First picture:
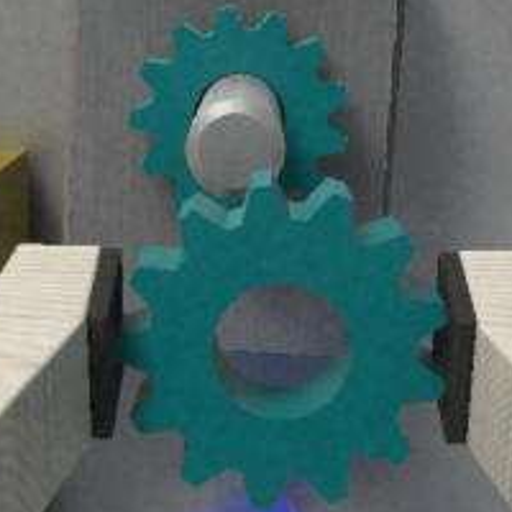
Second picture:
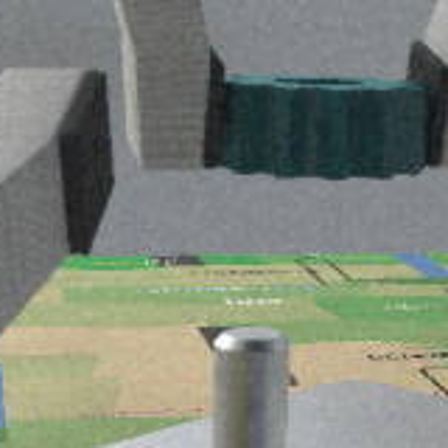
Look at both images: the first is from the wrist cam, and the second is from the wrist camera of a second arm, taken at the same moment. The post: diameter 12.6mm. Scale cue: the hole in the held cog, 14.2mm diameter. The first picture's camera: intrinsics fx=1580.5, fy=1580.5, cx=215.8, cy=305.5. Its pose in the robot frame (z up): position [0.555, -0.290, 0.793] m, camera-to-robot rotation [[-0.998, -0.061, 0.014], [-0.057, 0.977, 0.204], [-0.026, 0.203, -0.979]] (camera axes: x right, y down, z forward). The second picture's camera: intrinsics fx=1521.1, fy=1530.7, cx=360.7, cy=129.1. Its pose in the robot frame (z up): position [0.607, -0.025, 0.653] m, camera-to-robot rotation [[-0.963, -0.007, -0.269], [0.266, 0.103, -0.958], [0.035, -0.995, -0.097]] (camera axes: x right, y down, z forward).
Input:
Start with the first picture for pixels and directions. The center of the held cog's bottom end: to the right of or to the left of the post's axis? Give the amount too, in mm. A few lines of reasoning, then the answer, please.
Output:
Leading end at (279, 323), post at (235, 150)
Gap along the axis ≈ 29.8 mm
Pushed straight on, it lands at (276, 274)
Its miss has a component of 41.9 px to the right
Scale that way ≈ 7.88 px/mm
Offset = 41.9 / 7.88 = 5.3 mm
So: 5.3 mm right
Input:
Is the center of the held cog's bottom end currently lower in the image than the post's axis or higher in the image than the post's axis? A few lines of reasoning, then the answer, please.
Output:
Leading end at (279, 323), post at (235, 150)
Gap along the axis ≈ 29.8 mm
Pushed straight on, it lands at (276, 274)
Its miss has a component of 123.1 px toward the bottom of the picture
Scale that way ≈ 7.81 px/mm
Offset = 123.1 / 7.81 = 15.8 mm
So: Lower
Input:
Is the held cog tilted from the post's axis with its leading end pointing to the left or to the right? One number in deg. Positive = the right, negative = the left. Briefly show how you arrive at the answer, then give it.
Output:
Leading end at (279, 323)
10 mm back along its center line: (281, 344)
If it were straight, that would be at (281, 344)
The difference has a component of 0.0 px to the right
At about 9.69 px/mm, that's 0.0 / 9.69 = 0.0 mm
Its rear end leans asin(0.0 / 10) = 0° that way
So: 0
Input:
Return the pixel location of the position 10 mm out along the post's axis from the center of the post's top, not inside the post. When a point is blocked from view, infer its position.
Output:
(234, 159)
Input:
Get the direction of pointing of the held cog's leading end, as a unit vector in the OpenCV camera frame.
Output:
[0.03, -0.20, 0.98]
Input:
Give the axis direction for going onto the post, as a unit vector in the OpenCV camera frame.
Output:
[0.03, -0.20, 0.98]
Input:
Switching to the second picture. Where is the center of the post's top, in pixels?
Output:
(252, 333)
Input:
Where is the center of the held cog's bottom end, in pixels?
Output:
(316, 166)
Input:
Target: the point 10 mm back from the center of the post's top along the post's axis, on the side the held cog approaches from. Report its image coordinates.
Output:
(254, 273)
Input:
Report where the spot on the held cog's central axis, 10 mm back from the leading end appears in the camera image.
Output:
(318, 101)
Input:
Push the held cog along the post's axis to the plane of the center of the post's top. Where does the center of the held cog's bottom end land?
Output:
(310, 354)
